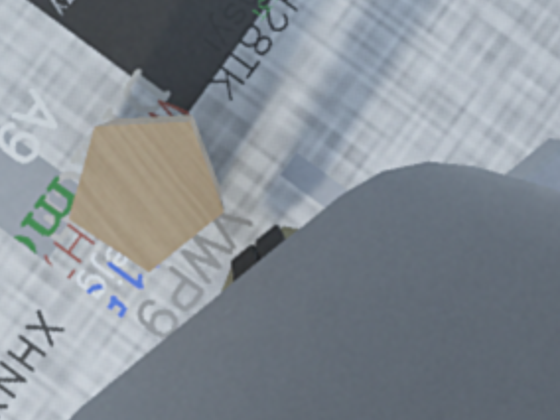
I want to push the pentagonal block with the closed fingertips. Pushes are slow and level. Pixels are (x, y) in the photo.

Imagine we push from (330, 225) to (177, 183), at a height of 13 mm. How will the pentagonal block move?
It slides along with almost no turn.
